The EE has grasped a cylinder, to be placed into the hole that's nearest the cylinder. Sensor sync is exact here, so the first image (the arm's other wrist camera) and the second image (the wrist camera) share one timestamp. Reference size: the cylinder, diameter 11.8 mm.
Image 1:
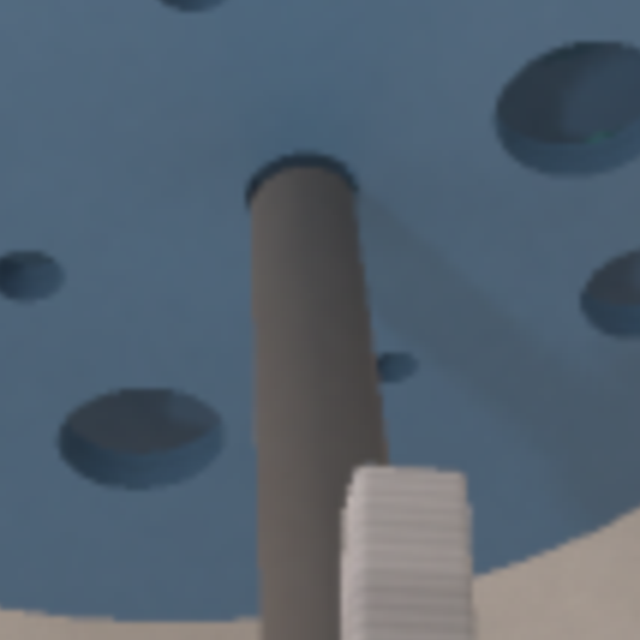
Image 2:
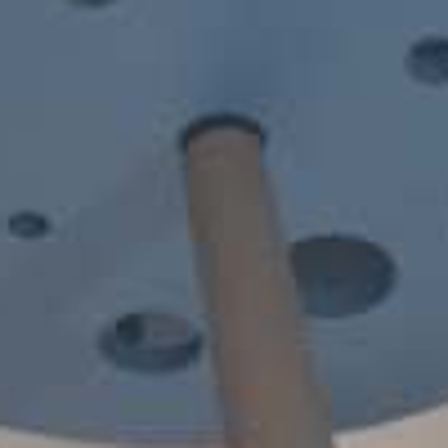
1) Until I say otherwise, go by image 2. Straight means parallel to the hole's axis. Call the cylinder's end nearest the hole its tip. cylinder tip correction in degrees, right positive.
12
